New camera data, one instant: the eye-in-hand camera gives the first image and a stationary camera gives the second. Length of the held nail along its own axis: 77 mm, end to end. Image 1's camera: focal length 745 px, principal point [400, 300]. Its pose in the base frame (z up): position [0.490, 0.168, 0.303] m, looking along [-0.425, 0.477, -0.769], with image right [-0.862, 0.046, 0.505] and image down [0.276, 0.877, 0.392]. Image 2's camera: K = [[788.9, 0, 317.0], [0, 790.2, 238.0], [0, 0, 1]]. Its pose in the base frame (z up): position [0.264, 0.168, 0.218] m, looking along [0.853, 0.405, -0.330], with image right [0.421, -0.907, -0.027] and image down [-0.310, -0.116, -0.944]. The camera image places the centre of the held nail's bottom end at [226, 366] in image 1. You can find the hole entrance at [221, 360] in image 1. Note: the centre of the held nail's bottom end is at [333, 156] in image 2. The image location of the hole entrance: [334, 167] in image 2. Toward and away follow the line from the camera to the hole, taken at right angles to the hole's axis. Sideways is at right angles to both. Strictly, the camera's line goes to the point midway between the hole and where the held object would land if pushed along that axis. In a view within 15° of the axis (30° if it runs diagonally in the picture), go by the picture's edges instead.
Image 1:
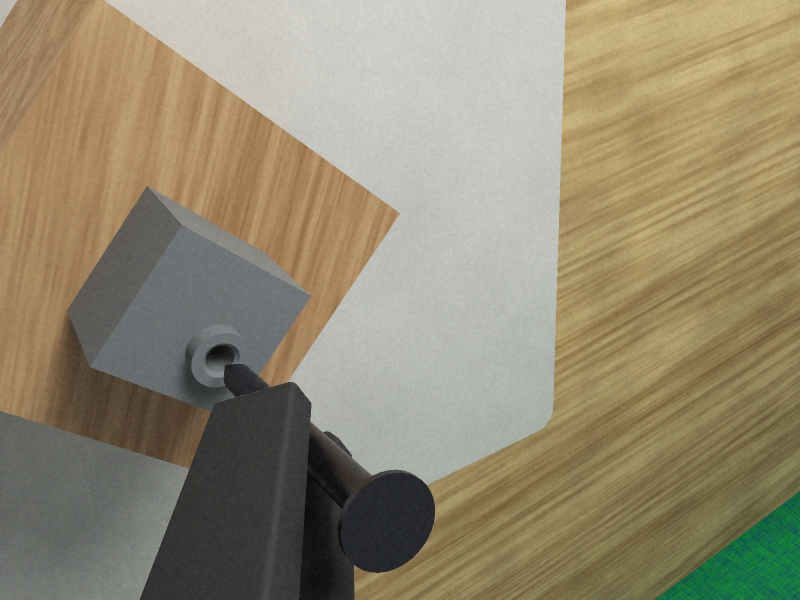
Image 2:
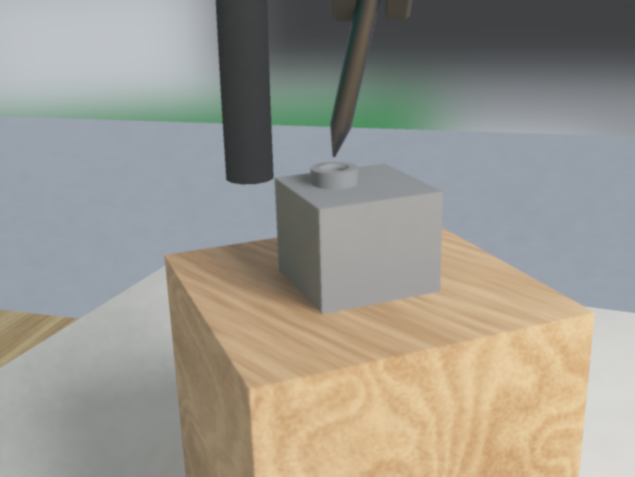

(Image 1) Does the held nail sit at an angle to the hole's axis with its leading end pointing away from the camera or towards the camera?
Away
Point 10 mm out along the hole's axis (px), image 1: [237, 382]
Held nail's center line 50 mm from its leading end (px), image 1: [311, 448]
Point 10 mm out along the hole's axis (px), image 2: [333, 131]
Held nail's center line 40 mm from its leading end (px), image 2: [366, 9]
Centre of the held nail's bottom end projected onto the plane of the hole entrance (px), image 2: [334, 167]
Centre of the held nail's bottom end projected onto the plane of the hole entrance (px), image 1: [222, 360]

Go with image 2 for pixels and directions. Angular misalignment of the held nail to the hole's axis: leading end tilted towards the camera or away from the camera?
Away

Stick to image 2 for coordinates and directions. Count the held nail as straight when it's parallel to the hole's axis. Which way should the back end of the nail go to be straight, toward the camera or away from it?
Away from the camera, by 4.9°.
